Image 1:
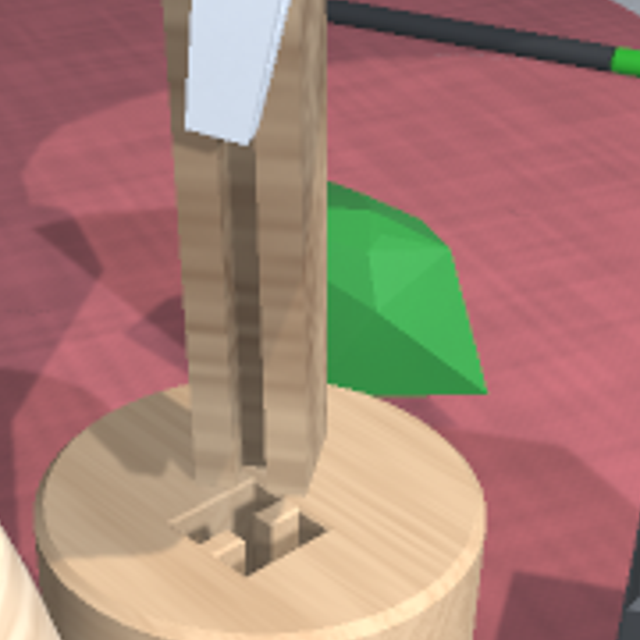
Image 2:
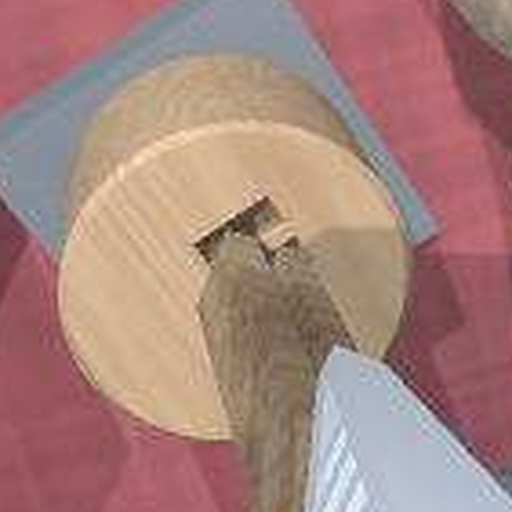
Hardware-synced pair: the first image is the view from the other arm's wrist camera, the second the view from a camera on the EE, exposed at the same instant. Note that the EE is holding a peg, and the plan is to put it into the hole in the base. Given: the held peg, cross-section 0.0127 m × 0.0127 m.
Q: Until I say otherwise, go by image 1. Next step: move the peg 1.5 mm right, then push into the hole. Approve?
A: Not yet. That move goes the wrong way. Tilt the peg's rear end 2 degrees right and 2 degrees to the far side, pivoting on its tip. Turn it 35 degrees clockwise, as seen from its rear end. Move the peg 1.5 mm left. Then slide it straight in.

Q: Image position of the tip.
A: (263, 457)

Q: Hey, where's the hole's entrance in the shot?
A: (249, 525)

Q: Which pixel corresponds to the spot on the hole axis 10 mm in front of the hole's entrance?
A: (250, 456)

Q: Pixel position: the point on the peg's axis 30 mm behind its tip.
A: (254, 225)

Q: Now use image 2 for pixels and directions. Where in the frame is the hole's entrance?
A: (254, 254)

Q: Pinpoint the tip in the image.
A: (252, 280)

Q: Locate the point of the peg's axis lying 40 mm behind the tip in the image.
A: (306, 417)

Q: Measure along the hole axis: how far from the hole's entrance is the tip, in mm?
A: 9.9 mm

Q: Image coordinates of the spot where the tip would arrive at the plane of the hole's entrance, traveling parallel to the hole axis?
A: (244, 253)

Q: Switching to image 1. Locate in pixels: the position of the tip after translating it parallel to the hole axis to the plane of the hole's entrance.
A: (262, 525)

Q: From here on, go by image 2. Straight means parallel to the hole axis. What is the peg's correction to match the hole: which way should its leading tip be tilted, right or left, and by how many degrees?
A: Right, 3 degrees

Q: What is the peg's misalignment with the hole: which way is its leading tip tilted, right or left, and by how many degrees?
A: Left, 3 degrees
